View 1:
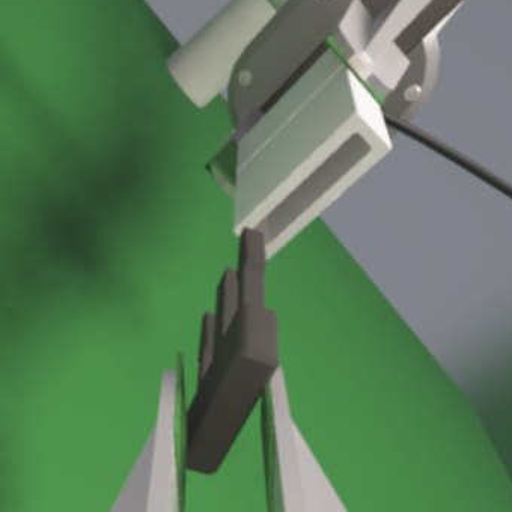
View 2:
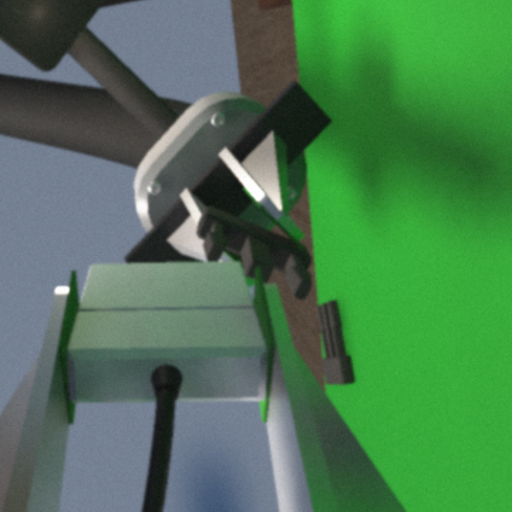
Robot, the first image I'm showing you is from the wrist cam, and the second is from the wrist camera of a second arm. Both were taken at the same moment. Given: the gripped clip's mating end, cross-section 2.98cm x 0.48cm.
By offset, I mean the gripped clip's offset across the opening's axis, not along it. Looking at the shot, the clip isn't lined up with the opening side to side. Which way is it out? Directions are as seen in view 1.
Left
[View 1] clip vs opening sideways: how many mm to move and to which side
17.1 mm, right
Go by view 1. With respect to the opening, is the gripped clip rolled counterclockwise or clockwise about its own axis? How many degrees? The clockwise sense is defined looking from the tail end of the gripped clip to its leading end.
counterclockwise, 23°
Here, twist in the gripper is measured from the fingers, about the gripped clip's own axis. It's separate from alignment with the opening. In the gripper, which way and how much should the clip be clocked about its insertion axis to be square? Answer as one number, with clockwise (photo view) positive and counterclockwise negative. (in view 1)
-22°
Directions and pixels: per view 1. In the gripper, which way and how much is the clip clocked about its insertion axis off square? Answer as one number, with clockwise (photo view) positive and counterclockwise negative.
22°
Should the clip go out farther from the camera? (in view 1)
No
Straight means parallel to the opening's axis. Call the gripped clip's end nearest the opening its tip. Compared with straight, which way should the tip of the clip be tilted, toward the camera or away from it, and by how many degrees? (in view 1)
Away from the camera, 6°
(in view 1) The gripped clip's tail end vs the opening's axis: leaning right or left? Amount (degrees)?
0°
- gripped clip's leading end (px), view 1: [231, 279]
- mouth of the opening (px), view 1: [308, 191]
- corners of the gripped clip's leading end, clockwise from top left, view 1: [243, 226], [265, 233], [220, 326], [201, 320]
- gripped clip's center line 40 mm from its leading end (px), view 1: [226, 405]
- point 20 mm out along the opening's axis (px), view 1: [313, 236]
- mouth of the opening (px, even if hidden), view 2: [165, 284]
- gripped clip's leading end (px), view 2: [259, 272]
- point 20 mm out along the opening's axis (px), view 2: [165, 259]
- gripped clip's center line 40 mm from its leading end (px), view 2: [252, 239]
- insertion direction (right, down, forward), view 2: [-0.04, 0.43, -0.90]
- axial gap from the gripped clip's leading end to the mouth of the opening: 7.4 mm
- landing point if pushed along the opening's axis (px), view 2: [262, 282]
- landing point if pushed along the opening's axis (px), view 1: [232, 262]
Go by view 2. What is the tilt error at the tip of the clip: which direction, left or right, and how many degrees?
Left, 3°
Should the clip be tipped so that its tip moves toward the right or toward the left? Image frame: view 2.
Its tip should move toward the right.
